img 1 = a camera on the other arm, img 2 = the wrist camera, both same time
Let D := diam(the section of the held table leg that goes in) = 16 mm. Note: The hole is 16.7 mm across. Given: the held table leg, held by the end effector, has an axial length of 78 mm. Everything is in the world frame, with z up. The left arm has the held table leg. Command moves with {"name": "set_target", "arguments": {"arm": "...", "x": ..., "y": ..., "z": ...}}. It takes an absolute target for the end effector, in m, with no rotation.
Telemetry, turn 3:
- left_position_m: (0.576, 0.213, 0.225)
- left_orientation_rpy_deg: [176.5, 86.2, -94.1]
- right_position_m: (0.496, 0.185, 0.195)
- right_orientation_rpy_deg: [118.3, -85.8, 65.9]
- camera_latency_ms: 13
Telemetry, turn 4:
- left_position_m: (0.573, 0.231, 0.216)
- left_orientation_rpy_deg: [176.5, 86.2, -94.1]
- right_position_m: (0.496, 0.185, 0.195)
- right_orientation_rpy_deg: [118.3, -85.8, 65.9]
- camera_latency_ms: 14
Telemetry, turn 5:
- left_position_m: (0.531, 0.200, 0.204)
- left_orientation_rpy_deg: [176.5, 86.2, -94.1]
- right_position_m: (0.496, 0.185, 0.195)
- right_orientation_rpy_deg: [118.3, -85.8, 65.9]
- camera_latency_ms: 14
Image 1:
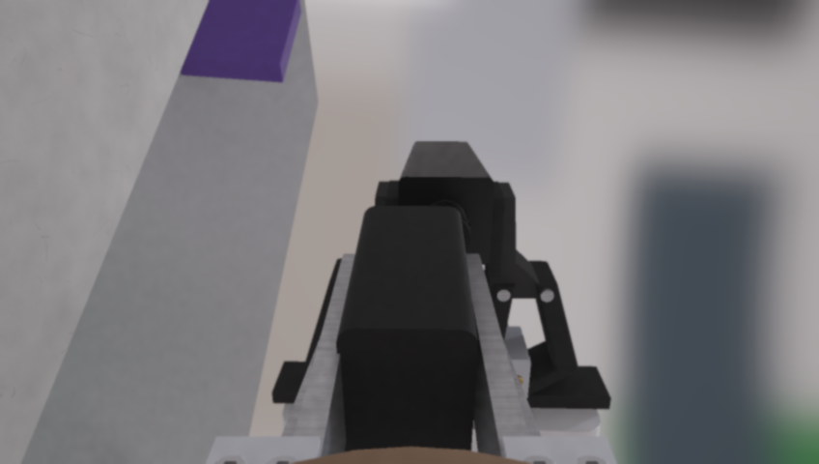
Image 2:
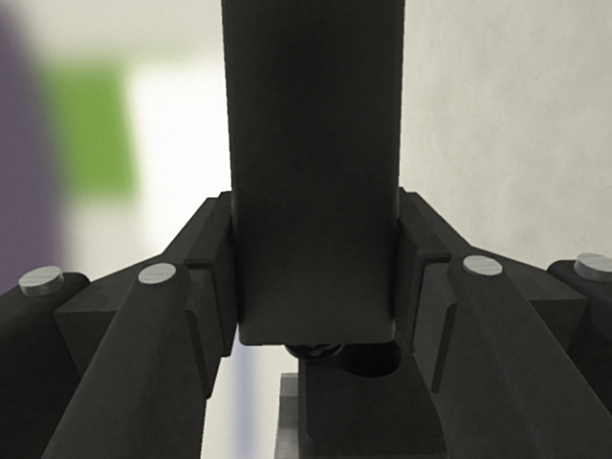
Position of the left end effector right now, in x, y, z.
(0.531, 0.200, 0.204)
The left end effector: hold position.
{"name": "set_target", "arguments": {"arm": "left", "x": 0.531, "y": 0.200, "z": 0.204}}
